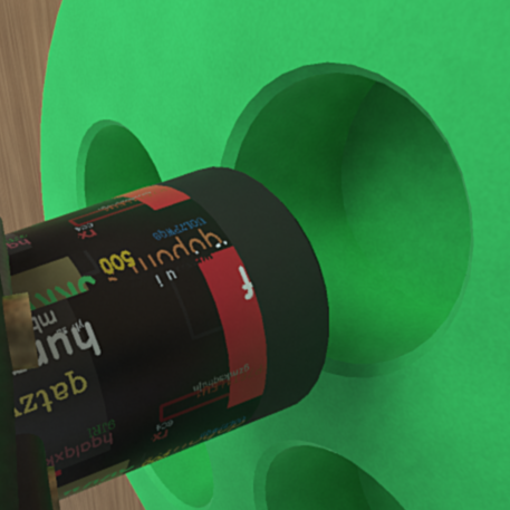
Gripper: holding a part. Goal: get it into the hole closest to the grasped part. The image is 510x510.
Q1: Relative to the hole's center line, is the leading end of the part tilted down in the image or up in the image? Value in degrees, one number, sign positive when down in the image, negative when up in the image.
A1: 0
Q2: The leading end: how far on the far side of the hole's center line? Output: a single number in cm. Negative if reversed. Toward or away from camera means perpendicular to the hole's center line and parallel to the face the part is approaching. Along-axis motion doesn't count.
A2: 0.47
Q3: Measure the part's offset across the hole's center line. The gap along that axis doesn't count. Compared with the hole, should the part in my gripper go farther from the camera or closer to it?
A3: It should go closer to the camera.
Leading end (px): (238, 290)
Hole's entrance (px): (315, 232)
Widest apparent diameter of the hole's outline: 294 px
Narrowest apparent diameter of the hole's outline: 230 px
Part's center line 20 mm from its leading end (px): (142, 326)
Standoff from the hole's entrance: 1.49 cm
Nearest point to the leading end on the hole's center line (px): (244, 258)
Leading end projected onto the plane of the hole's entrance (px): (307, 265)
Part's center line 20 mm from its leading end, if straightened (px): (142, 326)
